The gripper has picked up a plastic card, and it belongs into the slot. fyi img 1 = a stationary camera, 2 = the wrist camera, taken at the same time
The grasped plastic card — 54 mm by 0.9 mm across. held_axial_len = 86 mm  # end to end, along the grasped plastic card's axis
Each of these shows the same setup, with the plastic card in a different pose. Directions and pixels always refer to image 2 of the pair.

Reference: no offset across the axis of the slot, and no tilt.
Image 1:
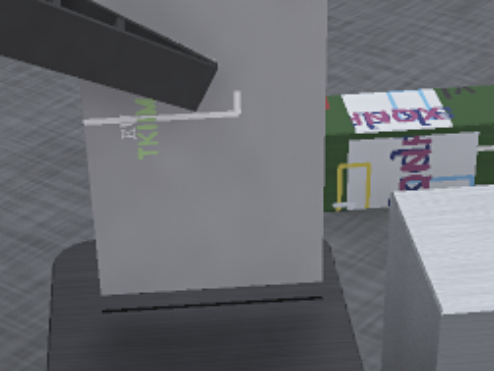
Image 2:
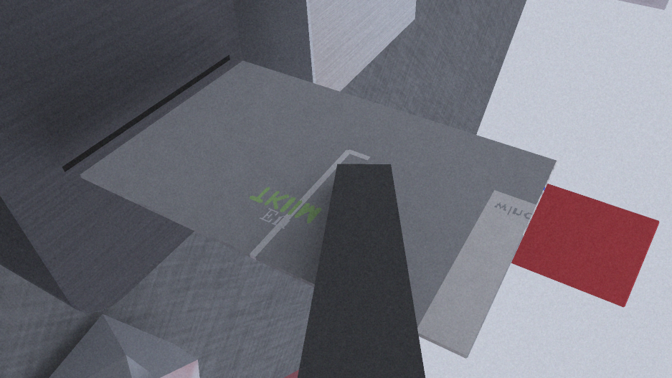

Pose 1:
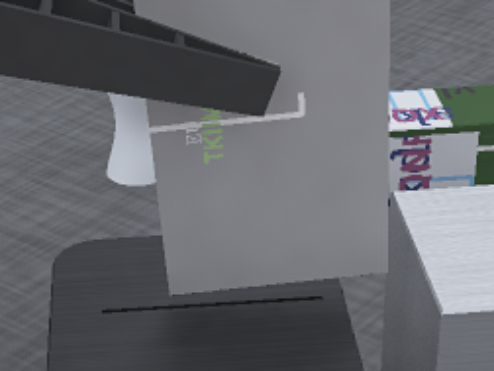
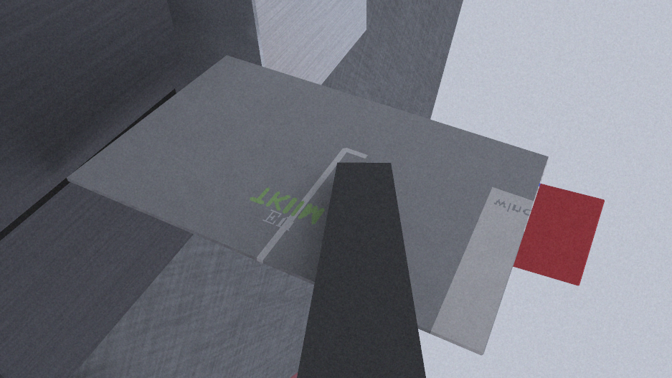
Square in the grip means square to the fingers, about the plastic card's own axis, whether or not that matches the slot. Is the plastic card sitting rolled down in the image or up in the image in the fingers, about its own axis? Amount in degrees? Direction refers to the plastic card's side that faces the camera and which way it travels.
0°
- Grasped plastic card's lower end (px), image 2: (157,109)
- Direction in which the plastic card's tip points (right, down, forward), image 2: [-0.91, -0.34, 0.25]
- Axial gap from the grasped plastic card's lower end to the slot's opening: 3.5 mm

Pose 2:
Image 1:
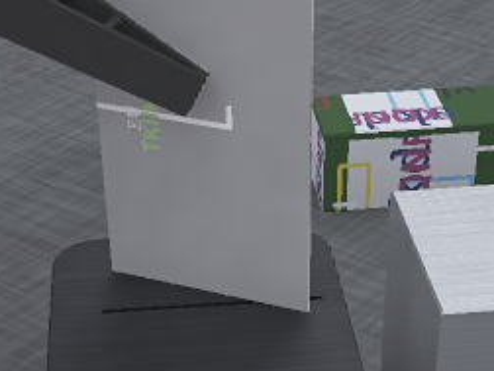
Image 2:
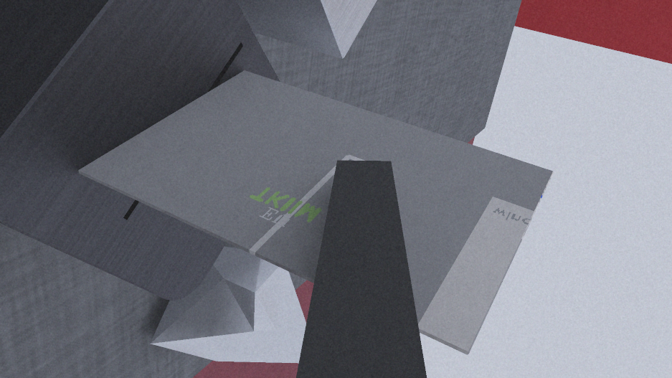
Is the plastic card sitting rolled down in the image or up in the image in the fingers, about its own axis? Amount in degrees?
4° up
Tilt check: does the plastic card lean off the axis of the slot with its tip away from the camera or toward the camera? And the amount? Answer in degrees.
0°
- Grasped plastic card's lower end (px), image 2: (172,114)
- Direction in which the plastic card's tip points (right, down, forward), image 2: [-0.88, -0.35, 0.33]
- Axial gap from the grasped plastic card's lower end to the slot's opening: 0.1 mm
